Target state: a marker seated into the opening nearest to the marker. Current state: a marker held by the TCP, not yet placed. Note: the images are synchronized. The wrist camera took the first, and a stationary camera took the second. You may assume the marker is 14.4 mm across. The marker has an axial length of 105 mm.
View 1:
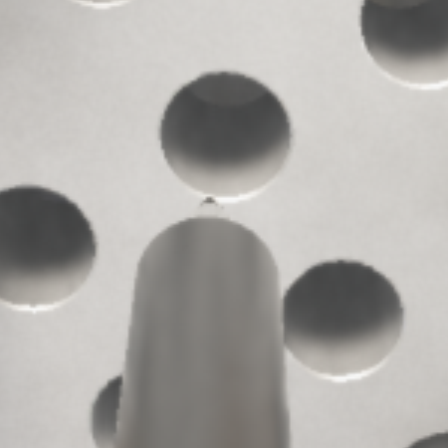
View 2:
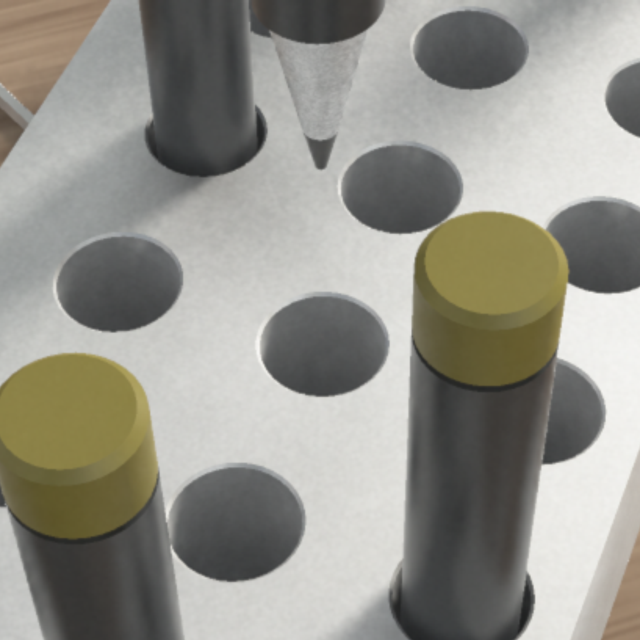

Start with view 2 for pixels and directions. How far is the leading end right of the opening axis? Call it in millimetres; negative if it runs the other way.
0.3
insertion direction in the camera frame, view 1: [-0.08, -0.37, 0.92]
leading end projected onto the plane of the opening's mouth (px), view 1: [213, 125]
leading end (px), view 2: [320, 165]
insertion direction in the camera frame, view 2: [0.00, 0.57, 0.82]
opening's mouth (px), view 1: [225, 136]
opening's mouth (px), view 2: [322, 343]
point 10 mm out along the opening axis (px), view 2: [321, 294]
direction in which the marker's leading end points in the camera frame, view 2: [0.00, 0.56, 0.83]

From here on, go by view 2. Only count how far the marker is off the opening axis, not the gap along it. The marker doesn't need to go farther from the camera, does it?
No, it doesn't.
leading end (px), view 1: [209, 202]
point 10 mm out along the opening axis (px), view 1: [224, 159]
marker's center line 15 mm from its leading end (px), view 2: [319, 72]
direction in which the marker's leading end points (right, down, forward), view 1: [-0.09, -0.37, 0.92]
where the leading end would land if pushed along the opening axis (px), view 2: [324, 331]

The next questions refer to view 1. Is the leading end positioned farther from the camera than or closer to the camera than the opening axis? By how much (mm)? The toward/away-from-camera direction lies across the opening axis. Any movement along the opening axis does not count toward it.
1.4 mm closer

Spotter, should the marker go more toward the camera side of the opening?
No

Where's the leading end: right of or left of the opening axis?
left

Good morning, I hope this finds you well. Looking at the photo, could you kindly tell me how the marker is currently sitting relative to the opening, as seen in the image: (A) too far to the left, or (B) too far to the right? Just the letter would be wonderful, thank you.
A
